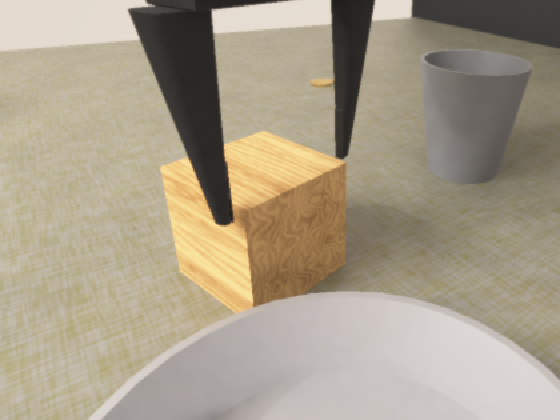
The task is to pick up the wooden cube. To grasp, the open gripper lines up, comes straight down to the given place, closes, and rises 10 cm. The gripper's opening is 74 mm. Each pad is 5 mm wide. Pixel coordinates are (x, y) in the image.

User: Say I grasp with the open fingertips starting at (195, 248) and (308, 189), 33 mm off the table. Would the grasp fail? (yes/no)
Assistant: no
